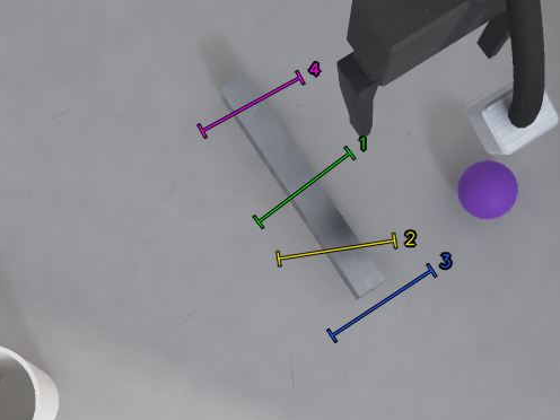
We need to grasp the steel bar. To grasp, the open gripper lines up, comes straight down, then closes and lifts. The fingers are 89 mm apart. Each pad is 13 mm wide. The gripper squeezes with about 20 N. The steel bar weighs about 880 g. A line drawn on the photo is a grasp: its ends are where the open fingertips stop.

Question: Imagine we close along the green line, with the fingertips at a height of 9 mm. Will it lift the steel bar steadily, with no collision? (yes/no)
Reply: yes
